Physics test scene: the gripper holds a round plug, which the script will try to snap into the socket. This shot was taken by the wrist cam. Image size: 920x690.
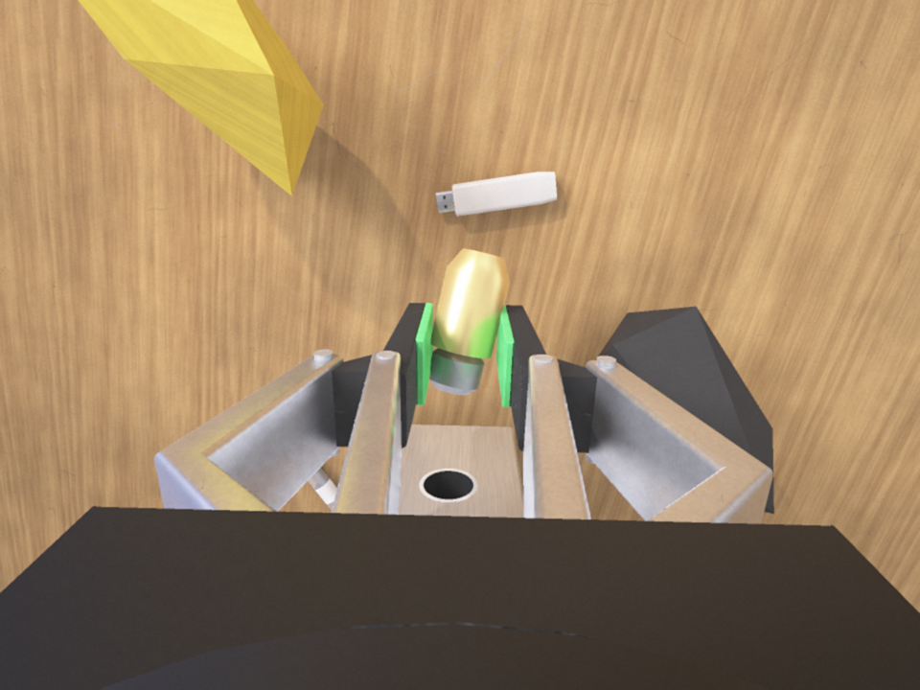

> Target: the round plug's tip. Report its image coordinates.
(451, 389)
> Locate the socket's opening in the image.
(448, 484)
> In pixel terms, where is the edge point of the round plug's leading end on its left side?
(433, 385)
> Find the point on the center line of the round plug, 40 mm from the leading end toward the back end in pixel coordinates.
(478, 273)
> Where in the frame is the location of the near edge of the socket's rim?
(448, 499)
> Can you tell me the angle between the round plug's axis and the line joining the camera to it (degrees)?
77°
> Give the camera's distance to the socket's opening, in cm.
20.4 cm
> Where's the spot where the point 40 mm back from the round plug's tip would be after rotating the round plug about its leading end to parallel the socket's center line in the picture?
(452, 273)
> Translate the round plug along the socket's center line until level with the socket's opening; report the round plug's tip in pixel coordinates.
(449, 486)
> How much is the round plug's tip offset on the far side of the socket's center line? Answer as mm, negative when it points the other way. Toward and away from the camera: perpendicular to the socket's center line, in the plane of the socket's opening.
-1.1
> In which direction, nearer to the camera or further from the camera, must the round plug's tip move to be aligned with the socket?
further
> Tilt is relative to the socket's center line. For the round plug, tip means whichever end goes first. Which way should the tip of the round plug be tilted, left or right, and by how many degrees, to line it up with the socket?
Right, 12 degrees
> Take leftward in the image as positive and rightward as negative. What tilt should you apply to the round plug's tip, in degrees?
-12°
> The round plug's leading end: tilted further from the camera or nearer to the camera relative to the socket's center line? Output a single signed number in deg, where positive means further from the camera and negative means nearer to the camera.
-11
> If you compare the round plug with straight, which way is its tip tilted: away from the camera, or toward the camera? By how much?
Toward the camera, 11 degrees
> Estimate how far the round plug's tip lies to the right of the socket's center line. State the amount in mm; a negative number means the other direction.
0.5
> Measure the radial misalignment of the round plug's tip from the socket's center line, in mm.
1.2 mm
